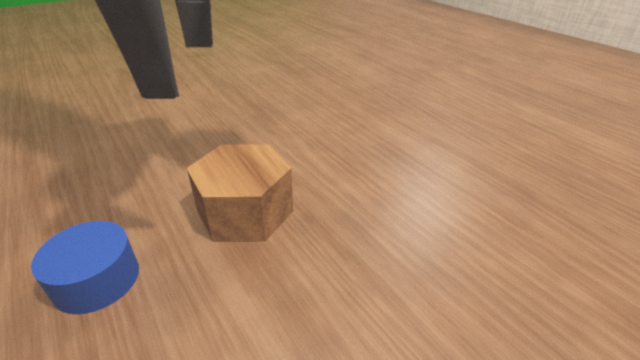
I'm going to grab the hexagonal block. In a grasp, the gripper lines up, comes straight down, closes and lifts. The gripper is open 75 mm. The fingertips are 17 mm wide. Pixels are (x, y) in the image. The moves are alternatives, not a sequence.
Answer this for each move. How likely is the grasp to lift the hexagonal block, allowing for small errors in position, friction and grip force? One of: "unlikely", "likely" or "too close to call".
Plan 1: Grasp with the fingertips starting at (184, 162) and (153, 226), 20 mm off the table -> unlikely
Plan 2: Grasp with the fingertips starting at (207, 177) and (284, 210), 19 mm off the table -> likely
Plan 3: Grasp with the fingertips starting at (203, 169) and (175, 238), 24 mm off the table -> unlikely
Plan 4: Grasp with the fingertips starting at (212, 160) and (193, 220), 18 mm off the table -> unlikely
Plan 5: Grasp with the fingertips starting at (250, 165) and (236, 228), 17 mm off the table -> likely
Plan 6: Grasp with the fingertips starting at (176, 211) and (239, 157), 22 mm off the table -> too close to call
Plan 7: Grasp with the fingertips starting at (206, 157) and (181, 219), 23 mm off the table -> unlikely
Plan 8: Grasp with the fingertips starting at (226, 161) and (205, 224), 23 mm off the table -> likely
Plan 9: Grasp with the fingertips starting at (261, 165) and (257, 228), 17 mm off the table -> likely
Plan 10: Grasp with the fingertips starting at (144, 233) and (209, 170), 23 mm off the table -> unlikely
